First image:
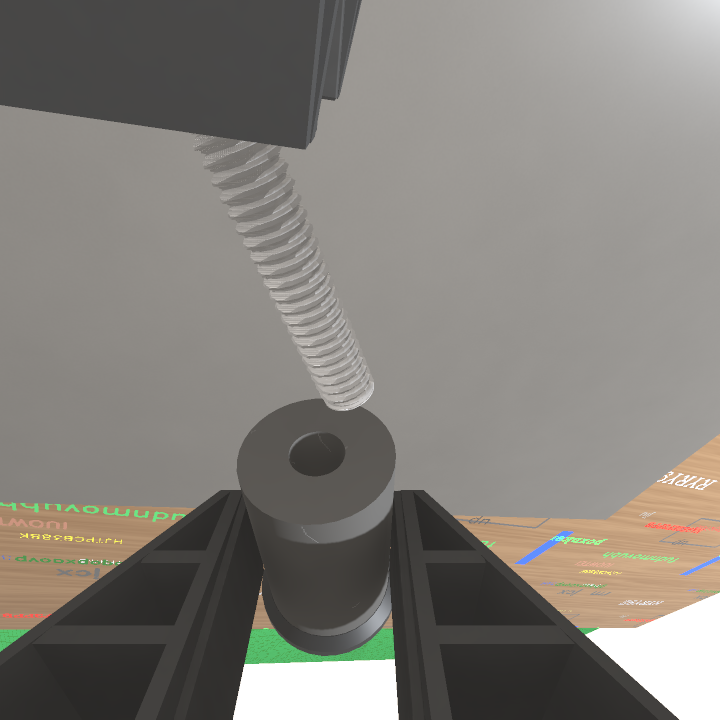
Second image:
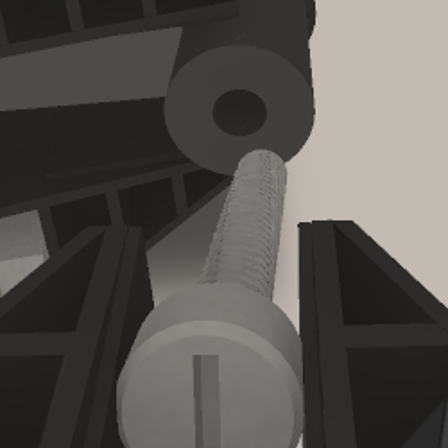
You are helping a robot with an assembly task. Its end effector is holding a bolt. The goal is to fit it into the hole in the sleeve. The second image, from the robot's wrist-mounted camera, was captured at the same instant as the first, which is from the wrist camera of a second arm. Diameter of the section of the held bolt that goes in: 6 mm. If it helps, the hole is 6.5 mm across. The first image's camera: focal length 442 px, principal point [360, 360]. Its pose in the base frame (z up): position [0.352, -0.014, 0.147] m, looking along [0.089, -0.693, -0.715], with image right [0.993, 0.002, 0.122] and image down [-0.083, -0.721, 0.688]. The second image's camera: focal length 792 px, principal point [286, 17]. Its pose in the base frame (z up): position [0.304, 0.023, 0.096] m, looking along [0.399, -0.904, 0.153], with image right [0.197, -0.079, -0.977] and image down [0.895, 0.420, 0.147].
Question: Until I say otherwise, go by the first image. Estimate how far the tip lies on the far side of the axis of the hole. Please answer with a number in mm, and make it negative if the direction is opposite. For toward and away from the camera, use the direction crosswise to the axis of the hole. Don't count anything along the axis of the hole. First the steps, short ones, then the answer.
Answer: The first image: tip at [349, 392], hole at [317, 452]
The second image: tip at [261, 173], hole at [239, 113]
Let g be the gap along the axis, d the offset away from the first image's camera, and s the offset to the right in the first image
s ≈ 4.1 mm
In the first image it looks 6.0 mm out along the axis: 0.64 g + 0.77 d - 0.05 s = 6.0
In the second image it looks 3.0 mm across the axis (right is positive): 0.96 d + 0.26 s = 3.0
Solving: g = 7.3 mm, d = 2.0 mm
Answer: 2.0
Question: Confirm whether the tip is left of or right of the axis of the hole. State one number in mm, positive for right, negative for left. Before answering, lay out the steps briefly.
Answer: Tip at [349, 392], hole at [317, 452]
Gap along the axis ≈ 7.2 mm
Pushed straight in, it lands at [350, 436]
Its miss has a component of 34.9 px right
Scale that way ≈ 8.55 px/mm
Offset = 34.9 / 8.55 = 4.1 mm
Answer: 4.1
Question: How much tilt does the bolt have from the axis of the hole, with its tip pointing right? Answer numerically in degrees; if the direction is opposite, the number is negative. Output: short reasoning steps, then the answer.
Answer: Tip at [349, 392]
20 mm back along its center line: [273, 224]
If it were straight, that would be at [343, 210]
The difference has a component of 71.1 px left
At about 12.39 px/mm, that's 71.1 / 12.39 = 5.7 mm
Its rear end leans asin(5.7 / 20) = 17° that way, so its tip points right
Answer: 17
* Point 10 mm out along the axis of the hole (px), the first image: [310, 388]
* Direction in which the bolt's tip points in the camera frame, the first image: [0.29, 0.73, 0.62]
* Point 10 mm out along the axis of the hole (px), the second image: [235, 160]
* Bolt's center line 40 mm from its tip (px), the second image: [216, 377]
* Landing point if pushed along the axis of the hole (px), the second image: [262, 138]
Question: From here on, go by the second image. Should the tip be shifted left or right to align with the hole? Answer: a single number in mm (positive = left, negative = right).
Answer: 2.9
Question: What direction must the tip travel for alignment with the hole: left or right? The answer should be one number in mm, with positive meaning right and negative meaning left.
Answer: -2.9
